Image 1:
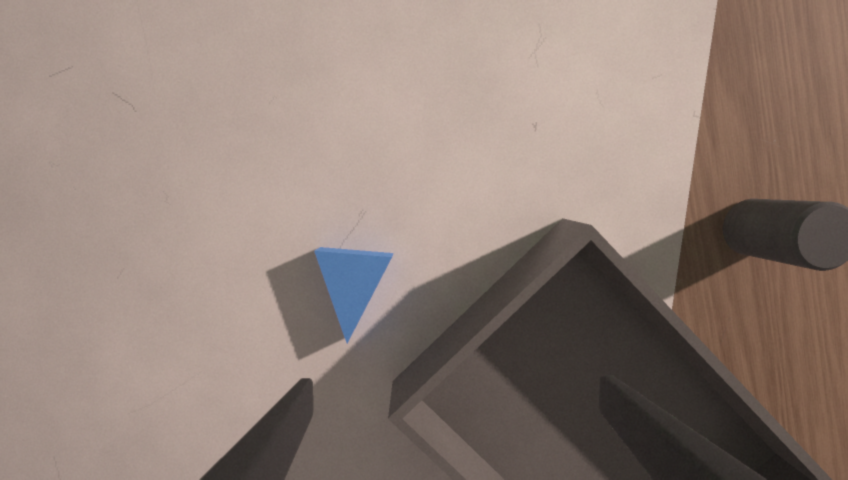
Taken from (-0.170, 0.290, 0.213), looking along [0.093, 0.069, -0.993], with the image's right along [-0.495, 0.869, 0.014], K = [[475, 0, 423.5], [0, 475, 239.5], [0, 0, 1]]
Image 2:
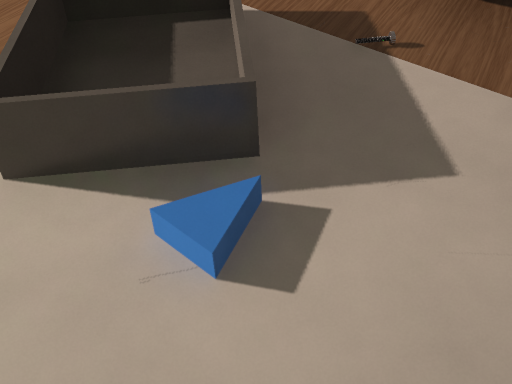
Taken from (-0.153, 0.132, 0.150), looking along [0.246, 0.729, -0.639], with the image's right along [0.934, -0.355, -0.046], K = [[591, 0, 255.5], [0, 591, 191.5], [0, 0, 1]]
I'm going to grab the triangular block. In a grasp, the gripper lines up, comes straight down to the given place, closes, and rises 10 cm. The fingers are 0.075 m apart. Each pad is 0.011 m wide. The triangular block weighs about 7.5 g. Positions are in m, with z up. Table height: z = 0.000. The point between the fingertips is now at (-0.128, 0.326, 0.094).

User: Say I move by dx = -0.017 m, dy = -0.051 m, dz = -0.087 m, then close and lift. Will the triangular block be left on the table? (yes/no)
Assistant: yes

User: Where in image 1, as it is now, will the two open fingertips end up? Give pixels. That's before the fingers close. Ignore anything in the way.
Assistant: (271, 219) and (444, 218)
